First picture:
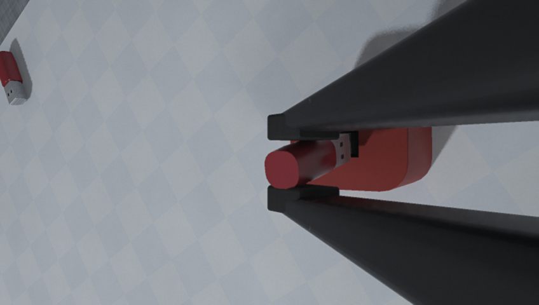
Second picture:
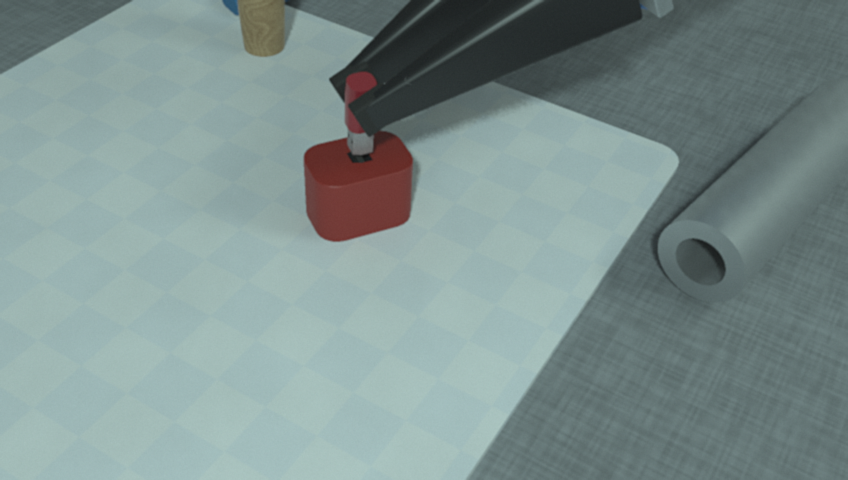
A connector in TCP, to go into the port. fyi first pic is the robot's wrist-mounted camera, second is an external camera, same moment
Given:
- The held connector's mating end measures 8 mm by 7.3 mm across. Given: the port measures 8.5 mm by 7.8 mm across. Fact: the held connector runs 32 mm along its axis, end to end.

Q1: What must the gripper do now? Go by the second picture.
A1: Tilt the connector's rear end 8° away from the viewer, pivoting on its tip. Move the connector 0.0010 m away from the viewer. Then push it straight in.
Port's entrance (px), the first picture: (346, 143)
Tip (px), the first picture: (339, 147)
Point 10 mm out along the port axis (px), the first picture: (332, 144)
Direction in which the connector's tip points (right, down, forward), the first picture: [0.56, -0.18, 0.81]
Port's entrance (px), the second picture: (359, 155)
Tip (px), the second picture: (359, 147)
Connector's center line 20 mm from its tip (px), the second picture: (360, 107)
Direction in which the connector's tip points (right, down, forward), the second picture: [-0.08, 0.62, 0.78]
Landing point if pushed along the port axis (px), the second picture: (359, 157)
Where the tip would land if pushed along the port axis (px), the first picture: (345, 146)
